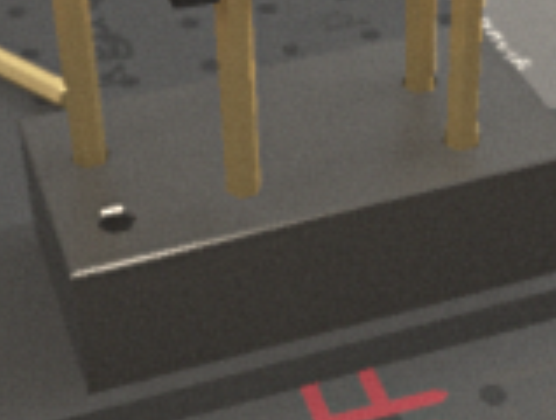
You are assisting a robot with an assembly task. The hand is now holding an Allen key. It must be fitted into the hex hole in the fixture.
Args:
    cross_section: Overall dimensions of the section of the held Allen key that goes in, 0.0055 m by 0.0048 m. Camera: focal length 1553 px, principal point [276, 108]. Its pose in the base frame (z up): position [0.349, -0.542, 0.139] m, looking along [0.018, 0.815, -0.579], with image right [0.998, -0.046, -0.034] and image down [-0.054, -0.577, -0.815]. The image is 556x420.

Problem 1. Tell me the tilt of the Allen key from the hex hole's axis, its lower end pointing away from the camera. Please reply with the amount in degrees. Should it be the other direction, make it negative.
0.0
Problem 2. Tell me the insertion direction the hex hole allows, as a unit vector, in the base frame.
[0.00, 0.00, -1.00]
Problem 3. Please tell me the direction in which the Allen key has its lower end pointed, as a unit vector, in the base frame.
[0.00, 0.00, -1.00]
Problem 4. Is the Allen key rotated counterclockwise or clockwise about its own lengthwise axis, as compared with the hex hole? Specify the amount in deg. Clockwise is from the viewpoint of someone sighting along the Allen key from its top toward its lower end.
Can't tell exactly from this view: somewhere between 26.0° clockwise and 10.0° counterclockwise. A closer look or another angle would help.
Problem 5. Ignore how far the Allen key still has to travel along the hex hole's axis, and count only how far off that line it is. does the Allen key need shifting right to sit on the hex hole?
no
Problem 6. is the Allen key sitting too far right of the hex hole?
yes
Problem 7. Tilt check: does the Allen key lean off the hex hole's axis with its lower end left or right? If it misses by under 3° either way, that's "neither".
neither
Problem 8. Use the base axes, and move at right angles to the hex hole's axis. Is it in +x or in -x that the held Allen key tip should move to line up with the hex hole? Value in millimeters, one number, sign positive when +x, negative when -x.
-20.0
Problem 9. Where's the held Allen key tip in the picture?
[243, 189]
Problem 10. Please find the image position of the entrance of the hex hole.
[116, 220]
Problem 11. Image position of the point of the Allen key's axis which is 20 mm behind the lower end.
[237, 82]
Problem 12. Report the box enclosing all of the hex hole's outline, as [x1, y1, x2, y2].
[98, 208, 133, 231]
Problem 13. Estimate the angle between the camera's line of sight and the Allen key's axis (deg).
51.7
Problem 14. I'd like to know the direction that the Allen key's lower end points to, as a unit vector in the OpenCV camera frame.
[0.03, 0.81, 0.58]
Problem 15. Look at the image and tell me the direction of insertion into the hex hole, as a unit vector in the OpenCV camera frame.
[0.03, 0.81, 0.58]
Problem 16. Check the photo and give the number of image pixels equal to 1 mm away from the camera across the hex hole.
4.1
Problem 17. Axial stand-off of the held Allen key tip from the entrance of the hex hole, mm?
4.2 mm
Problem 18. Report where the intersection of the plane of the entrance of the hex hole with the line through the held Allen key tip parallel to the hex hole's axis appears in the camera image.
[244, 210]
